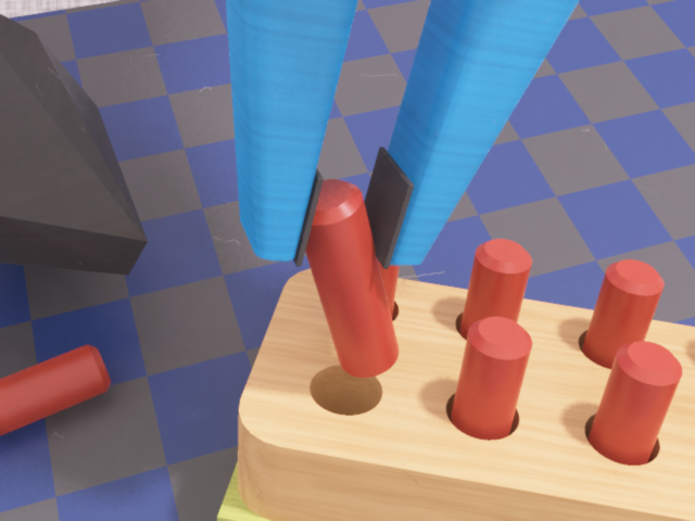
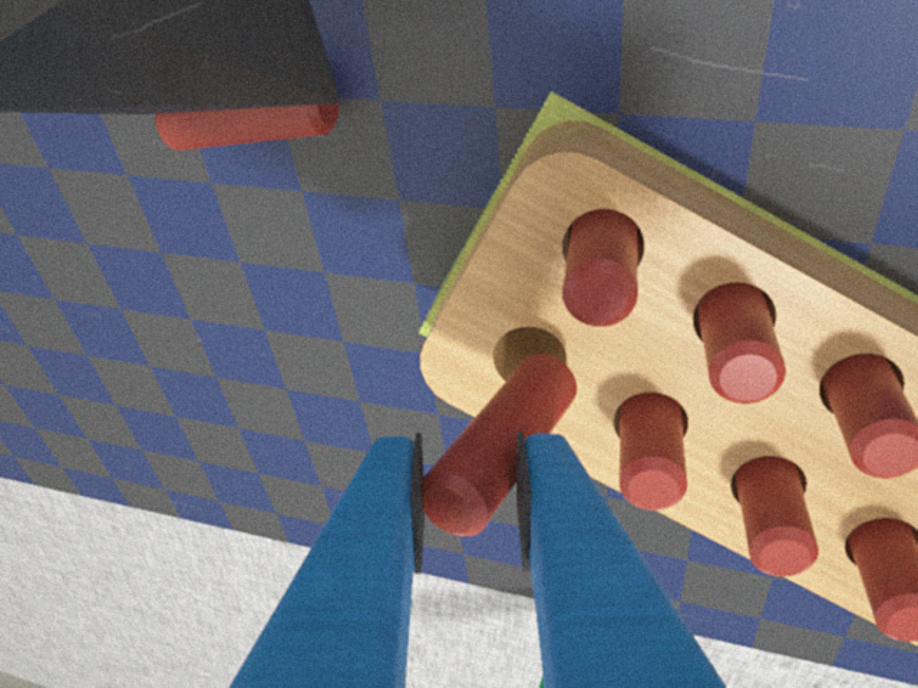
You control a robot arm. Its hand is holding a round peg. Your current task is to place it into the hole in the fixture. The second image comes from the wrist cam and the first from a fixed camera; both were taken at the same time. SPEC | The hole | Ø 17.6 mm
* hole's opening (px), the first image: x=346, y=389
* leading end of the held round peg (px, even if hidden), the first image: x=370, y=360
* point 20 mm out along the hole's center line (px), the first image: x=353, y=324
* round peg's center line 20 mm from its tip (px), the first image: x=354, y=299
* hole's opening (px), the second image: x=529, y=359
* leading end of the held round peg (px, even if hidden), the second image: x=550, y=378
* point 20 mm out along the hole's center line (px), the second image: x=520, y=405
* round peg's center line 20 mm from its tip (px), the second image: x=514, y=424
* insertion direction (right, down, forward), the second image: [0.18, -0.48, 0.86]
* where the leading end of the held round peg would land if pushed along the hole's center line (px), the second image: x=553, y=360
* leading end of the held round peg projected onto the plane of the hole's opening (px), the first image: x=367, y=385

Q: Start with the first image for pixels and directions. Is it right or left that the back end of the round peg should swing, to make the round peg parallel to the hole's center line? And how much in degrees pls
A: 15.5° right

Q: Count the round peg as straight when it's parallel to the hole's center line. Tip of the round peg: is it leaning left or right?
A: Right.

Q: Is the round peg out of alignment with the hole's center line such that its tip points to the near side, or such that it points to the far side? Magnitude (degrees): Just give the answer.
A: 7.5° to the far side

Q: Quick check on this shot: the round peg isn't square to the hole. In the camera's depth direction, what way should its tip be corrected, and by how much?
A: Toward the camera, 7.5°

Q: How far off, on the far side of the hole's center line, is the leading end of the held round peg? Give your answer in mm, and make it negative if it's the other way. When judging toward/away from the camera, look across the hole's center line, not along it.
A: 2.4

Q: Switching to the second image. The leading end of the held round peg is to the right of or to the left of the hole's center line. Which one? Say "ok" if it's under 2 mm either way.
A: right

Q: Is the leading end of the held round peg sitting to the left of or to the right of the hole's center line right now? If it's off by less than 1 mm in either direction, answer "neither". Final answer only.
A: right
